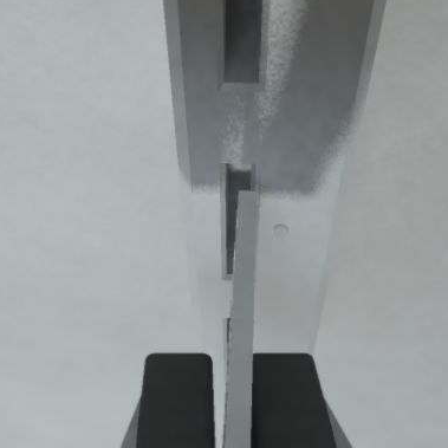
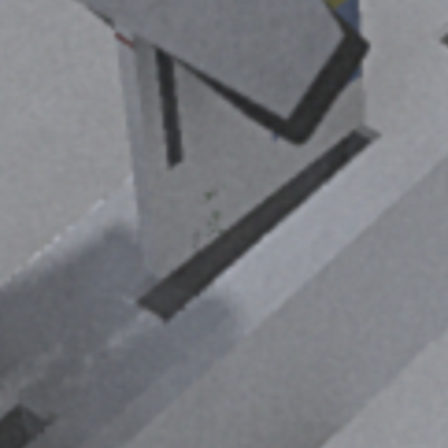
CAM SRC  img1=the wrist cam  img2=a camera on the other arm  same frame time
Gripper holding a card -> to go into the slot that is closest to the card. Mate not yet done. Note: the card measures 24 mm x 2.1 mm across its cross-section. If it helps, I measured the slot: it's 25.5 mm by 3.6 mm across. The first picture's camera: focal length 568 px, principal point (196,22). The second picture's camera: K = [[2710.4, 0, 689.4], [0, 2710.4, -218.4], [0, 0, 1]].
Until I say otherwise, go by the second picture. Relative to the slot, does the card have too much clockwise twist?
Yes.
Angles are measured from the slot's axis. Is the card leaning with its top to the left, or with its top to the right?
Top to the right
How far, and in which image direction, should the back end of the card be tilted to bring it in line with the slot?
3° to the left
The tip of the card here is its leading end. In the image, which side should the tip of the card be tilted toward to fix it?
Right
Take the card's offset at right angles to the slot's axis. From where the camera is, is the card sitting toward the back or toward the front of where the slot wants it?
back
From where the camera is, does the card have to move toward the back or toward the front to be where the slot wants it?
front
